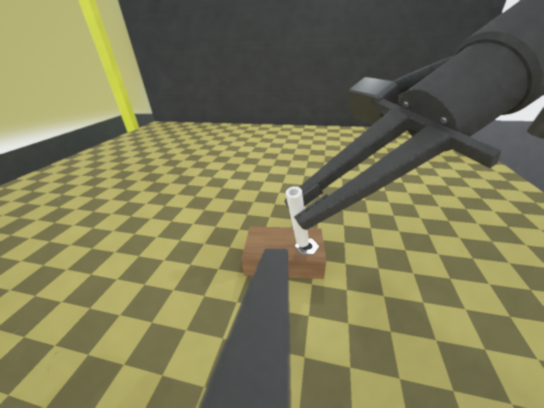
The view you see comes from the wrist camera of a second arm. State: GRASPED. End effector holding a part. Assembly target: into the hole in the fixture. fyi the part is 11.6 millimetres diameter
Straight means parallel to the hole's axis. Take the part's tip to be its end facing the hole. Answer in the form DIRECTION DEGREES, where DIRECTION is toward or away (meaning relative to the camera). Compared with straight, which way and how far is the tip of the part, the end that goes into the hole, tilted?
away 13

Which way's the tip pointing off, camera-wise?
Away from the camera.

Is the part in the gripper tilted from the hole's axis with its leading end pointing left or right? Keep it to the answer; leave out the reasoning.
Right

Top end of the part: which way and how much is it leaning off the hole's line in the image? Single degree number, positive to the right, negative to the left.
-7°

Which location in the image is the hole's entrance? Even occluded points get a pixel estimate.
(306, 245)

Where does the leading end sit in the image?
(302, 241)

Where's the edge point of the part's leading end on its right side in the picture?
(309, 241)

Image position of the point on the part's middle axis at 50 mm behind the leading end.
(296, 204)

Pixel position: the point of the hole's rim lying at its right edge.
(313, 246)

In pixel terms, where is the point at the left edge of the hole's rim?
(300, 245)

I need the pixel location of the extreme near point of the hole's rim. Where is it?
(306, 250)

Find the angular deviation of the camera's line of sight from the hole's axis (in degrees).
46°

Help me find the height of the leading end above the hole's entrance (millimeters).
5.0 mm

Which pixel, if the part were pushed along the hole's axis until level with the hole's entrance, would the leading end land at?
(302, 245)

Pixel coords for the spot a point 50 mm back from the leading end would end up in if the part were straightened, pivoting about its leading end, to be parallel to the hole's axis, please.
(304, 196)

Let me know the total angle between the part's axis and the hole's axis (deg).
15°
